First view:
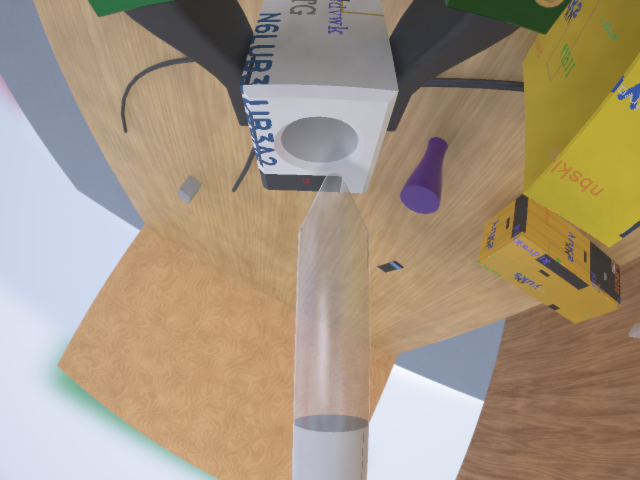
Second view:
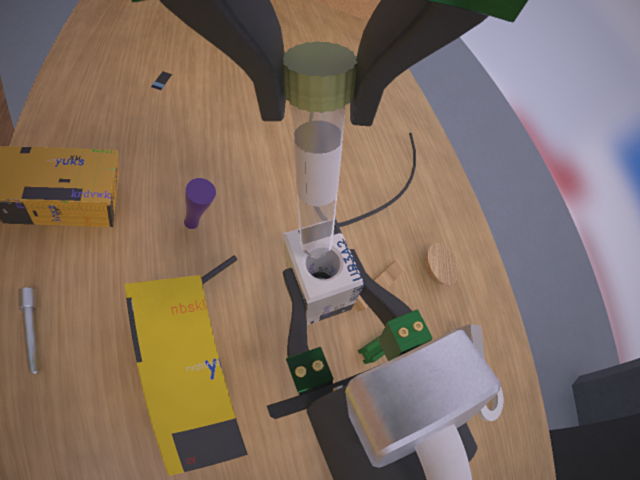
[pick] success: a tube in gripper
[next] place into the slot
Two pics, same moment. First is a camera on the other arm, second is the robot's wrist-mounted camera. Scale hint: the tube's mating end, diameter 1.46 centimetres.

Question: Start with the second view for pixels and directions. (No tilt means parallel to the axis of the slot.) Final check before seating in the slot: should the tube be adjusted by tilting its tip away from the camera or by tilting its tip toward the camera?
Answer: It should be adjusted by tilting its tip 3° away from the camera.

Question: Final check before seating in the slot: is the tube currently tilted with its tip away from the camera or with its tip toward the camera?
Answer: It is tilted with its tip 3° toward the camera.

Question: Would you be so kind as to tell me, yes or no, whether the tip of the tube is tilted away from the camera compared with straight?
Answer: No

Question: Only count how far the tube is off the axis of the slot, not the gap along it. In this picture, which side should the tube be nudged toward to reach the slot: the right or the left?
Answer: It should be nudged toward the right.

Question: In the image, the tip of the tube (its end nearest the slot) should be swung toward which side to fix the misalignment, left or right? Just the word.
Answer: left

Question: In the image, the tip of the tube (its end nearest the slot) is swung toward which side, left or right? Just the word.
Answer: right
